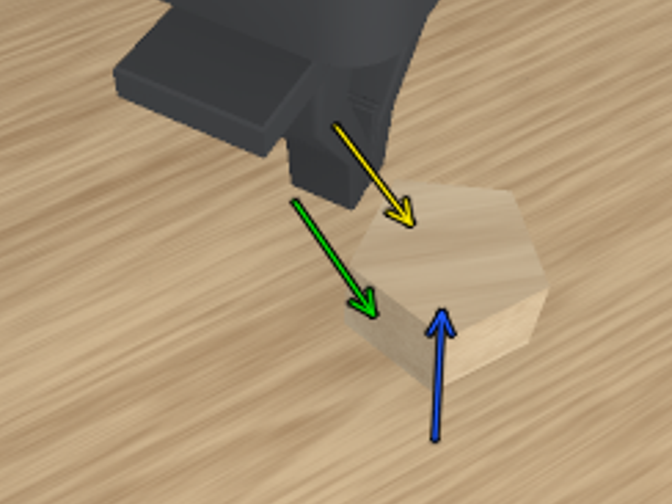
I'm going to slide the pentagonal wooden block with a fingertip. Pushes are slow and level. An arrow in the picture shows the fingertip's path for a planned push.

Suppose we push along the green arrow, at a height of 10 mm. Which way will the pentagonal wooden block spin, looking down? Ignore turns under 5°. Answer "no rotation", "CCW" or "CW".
CCW
